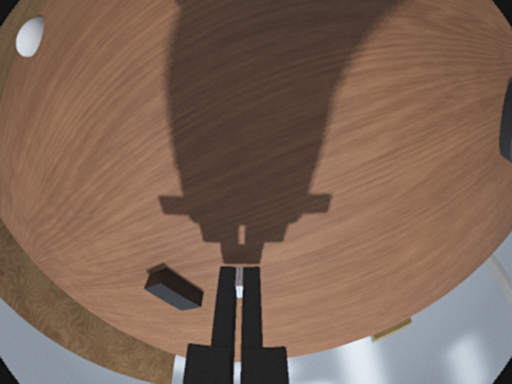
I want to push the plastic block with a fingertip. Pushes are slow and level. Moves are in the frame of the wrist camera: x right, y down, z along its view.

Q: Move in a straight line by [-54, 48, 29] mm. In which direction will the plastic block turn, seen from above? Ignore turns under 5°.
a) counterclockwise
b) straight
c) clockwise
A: c

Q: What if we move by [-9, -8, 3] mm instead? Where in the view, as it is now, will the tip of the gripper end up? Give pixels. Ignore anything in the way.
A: [227, 259]

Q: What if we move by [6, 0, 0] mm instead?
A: [249, 272]

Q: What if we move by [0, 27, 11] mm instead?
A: [242, 297]

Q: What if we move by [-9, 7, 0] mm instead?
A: [227, 281]
